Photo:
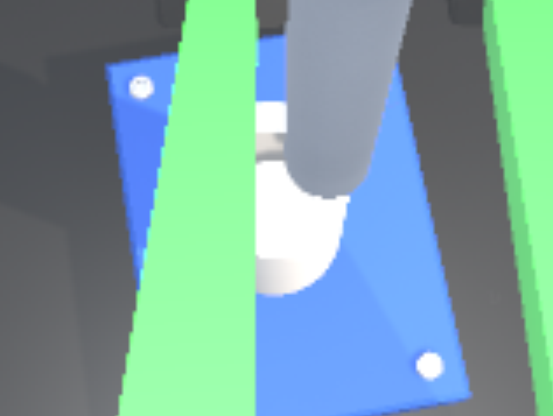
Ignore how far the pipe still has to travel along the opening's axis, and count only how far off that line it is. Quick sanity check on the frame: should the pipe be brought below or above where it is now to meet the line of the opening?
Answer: Below
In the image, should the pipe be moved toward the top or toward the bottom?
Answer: Bottom
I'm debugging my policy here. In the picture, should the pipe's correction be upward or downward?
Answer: Downward
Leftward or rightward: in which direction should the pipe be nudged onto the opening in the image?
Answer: Leftward
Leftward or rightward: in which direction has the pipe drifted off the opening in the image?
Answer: Rightward
